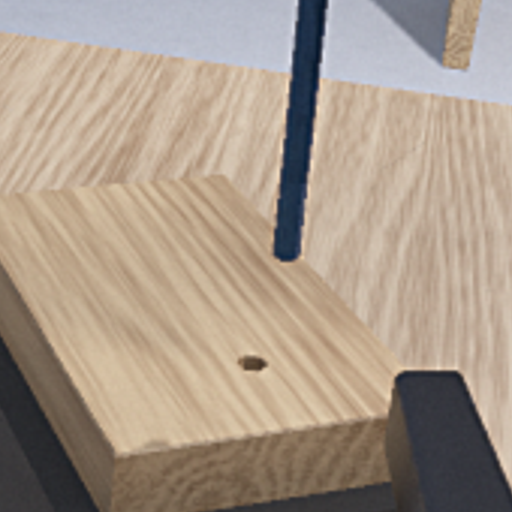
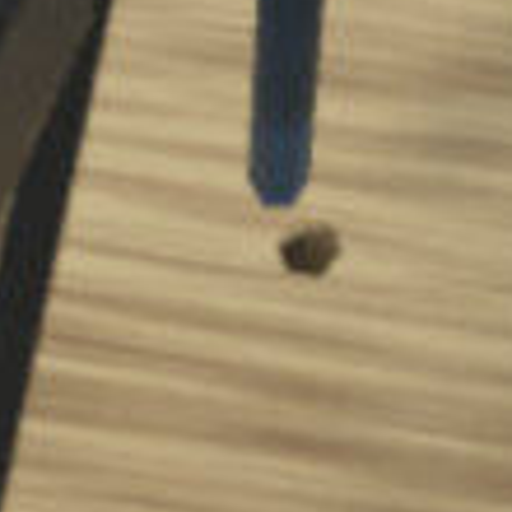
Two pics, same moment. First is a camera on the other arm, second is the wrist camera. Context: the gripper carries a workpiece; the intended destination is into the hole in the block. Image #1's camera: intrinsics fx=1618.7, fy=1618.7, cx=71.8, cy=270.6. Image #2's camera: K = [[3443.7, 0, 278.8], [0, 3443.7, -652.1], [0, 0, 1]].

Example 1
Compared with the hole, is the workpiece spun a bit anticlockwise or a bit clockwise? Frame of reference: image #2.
anticlockwise
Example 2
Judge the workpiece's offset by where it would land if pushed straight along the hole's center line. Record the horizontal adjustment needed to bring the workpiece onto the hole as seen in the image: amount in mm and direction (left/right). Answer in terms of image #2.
1 mm right
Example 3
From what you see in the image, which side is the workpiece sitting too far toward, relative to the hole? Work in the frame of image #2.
The left
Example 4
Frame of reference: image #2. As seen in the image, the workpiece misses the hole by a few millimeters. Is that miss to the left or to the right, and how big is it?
To the left, 1 mm
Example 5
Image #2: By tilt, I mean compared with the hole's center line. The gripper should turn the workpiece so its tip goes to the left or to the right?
So the tip goes to the right.
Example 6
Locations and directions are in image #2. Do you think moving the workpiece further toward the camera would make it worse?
Yes
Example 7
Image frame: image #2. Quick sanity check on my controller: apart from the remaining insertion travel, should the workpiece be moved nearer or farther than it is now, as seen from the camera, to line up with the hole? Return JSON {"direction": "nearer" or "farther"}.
{"direction": "farther"}
